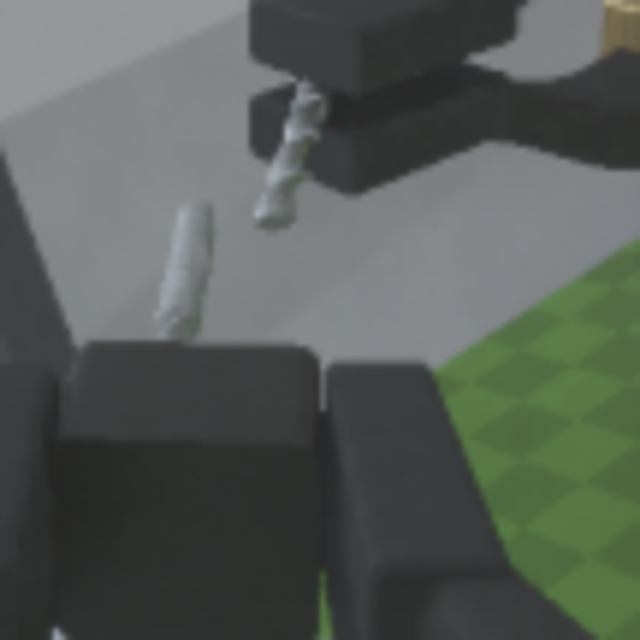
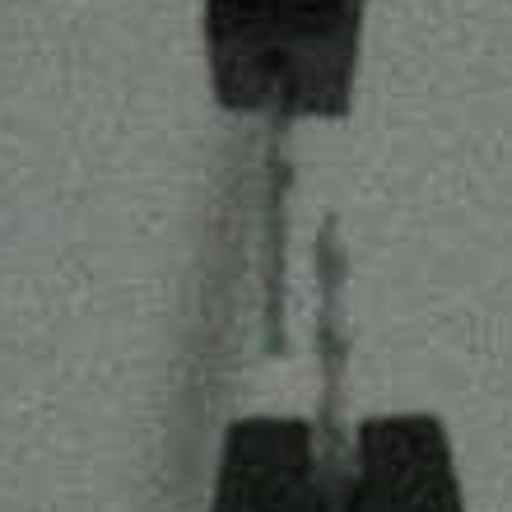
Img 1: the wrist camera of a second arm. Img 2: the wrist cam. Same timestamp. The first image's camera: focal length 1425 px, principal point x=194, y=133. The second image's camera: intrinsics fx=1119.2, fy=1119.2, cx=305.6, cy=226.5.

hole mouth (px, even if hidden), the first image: x=240, y=428
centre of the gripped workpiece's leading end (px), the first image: x=275, y=222
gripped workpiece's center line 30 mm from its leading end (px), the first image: x=309, y=112
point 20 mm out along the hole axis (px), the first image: x=251, y=311
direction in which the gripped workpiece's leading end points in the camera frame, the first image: [-0.19, 0.38, -0.90]
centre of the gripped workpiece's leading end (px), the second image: x=331, y=220
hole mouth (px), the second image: x=278, y=60
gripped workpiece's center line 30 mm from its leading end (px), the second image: x=335, y=450
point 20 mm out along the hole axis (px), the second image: x=277, y=186
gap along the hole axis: 26 mm
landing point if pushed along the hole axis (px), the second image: x=328, y=49
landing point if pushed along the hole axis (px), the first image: x=265, y=362
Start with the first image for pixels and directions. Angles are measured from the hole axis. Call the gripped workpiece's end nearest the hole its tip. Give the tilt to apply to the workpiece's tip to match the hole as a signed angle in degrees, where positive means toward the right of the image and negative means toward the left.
+6°
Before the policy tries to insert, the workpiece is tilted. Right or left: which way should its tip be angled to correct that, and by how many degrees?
Right, 6 degrees
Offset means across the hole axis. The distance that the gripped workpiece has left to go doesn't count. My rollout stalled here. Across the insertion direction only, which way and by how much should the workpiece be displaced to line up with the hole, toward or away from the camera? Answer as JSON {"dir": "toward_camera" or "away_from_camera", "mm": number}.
{"dir": "away_from_camera", "mm": 7}
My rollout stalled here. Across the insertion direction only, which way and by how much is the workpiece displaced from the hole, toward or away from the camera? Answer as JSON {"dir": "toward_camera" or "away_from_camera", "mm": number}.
{"dir": "toward_camera", "mm": 7}
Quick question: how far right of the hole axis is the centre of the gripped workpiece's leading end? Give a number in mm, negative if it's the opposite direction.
2
